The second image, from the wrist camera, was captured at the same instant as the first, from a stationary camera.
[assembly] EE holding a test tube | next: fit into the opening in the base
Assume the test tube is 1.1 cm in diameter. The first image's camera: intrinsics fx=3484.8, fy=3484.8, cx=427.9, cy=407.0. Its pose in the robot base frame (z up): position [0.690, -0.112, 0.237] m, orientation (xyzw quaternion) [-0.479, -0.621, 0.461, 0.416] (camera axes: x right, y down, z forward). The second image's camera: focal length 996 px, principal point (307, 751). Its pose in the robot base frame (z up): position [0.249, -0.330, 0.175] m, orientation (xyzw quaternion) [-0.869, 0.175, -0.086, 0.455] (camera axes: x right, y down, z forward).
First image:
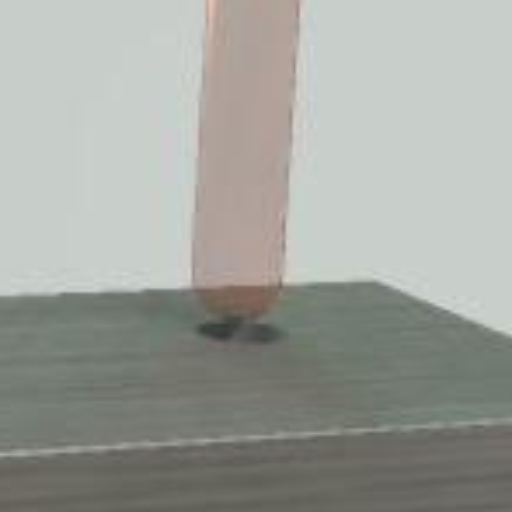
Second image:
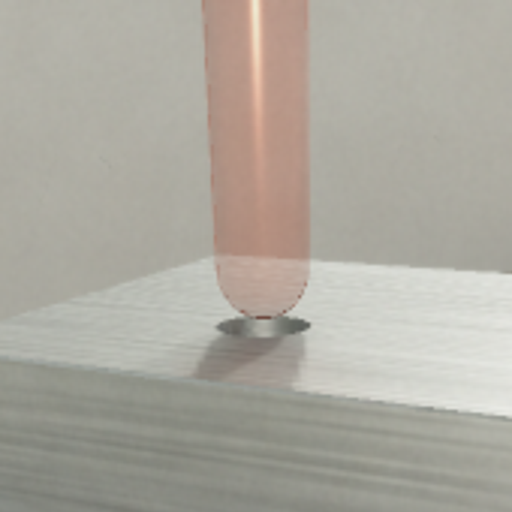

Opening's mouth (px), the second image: (263, 325)
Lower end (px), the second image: (263, 317)
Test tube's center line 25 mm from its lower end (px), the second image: (257, 66)
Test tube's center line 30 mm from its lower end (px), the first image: (249, 72)
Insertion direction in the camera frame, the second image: [0.01, 0.82, 0.57]
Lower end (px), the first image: (234, 320)
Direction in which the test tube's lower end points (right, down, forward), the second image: [0.00, 0.82, 0.57]
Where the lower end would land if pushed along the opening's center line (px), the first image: (233, 330)
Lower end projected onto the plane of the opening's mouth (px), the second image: (264, 328)
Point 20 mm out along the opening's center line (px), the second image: (256, 134)
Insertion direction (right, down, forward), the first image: [-0.08, 0.97, 0.23]
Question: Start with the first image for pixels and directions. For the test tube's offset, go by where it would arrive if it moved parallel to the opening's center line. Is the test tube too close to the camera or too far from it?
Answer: Too far
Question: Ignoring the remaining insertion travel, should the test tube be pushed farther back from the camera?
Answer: No.
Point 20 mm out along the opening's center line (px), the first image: (254, 167)
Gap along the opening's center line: 1.2 mm
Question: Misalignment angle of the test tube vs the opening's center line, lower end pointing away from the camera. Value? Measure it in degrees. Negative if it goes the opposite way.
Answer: 0
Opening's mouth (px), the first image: (243, 332)
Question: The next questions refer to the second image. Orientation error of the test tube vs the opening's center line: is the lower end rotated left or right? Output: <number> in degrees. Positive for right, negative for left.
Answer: 0
